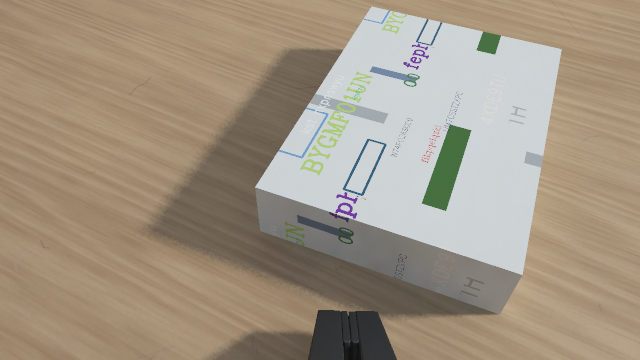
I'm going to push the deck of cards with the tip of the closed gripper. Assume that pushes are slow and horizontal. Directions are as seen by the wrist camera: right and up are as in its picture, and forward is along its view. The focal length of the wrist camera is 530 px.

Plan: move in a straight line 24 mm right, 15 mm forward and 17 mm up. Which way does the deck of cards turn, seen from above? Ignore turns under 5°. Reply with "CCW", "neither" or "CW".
CCW

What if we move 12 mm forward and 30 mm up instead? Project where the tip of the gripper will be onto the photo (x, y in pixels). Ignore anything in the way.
[345, 203]

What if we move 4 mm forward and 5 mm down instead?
[346, 344]

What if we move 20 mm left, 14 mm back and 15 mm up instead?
[257, 278]
